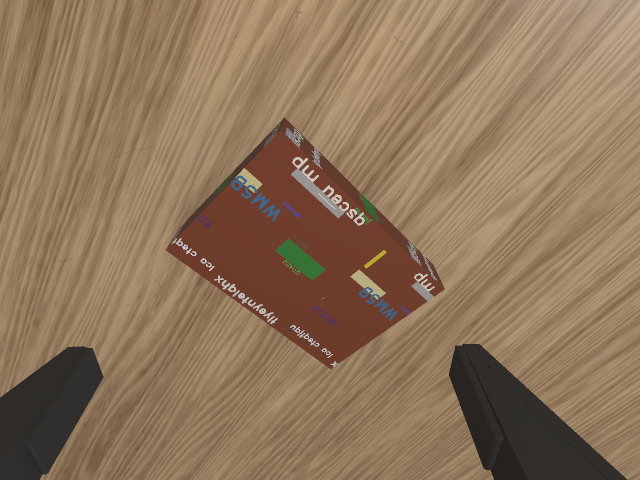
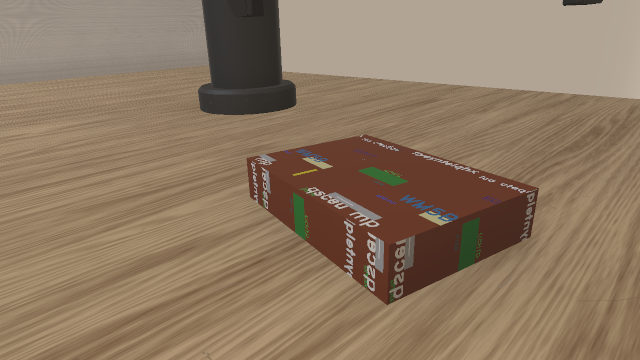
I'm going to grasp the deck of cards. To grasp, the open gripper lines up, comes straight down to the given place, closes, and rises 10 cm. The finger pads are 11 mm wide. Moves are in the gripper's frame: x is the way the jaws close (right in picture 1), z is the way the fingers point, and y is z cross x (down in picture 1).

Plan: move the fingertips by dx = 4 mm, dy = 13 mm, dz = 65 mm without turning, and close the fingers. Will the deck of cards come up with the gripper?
No

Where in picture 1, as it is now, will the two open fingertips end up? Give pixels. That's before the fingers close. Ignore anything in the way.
[190, 265] and [408, 264]

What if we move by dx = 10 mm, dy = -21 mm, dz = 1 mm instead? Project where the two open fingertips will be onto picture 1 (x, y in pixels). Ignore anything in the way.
[121, 295] and [508, 293]

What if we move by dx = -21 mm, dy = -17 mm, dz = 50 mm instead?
[91, 215] and [355, 214]
